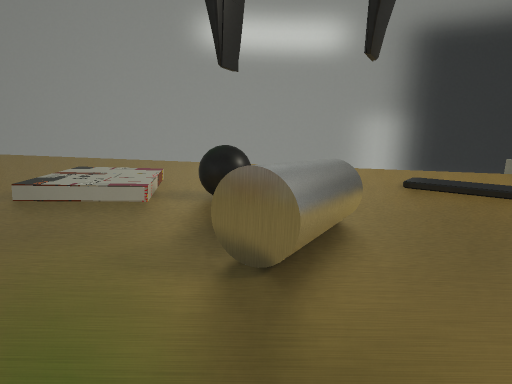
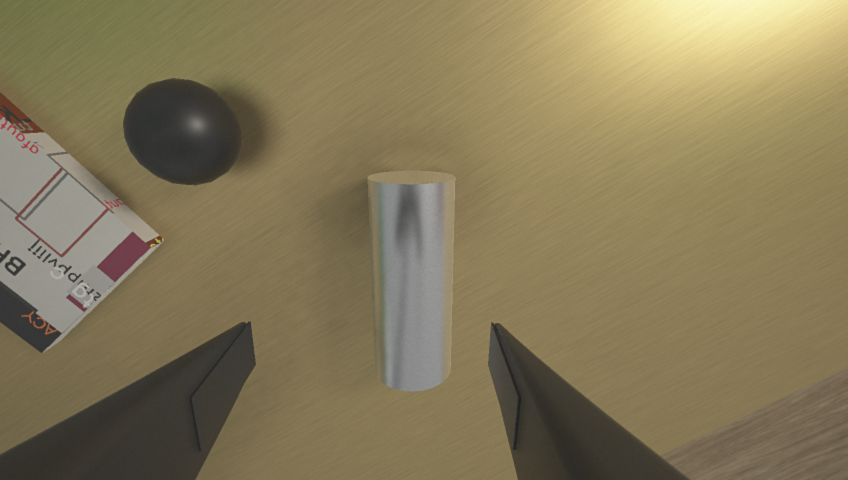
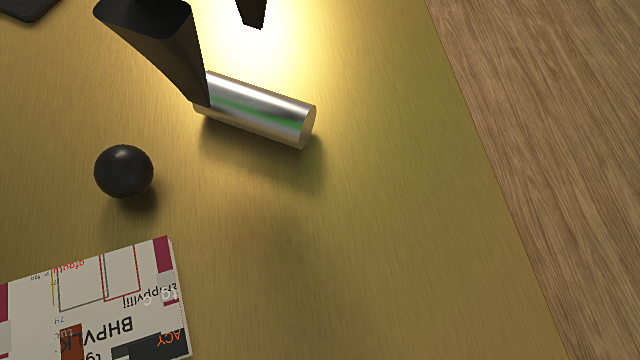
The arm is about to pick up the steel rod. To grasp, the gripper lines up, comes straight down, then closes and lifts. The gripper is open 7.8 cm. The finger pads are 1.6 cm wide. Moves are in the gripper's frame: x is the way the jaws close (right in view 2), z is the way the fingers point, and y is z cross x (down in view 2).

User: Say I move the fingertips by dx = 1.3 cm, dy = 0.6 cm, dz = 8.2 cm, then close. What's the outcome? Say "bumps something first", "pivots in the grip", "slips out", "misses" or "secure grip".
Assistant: secure grip

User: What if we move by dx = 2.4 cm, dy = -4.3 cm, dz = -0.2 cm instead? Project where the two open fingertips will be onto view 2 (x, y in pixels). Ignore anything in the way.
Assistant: (318, 219) and (580, 221)

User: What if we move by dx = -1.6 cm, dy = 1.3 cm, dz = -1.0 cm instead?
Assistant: (195, 396) and (442, 396)

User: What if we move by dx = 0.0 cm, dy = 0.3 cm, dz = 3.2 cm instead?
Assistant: (283, 307) and (475, 308)

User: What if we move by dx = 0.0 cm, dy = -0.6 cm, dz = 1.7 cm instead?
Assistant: (268, 304) and (482, 305)

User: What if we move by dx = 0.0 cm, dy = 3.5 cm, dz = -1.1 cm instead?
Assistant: (252, 455) and (488, 454)

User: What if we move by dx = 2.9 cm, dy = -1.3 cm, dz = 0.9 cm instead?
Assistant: (344, 295) and (571, 296)

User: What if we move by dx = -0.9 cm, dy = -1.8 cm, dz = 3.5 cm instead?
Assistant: (257, 256) and (453, 257)

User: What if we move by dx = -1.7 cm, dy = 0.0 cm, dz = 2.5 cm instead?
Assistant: (234, 307) and (436, 308)
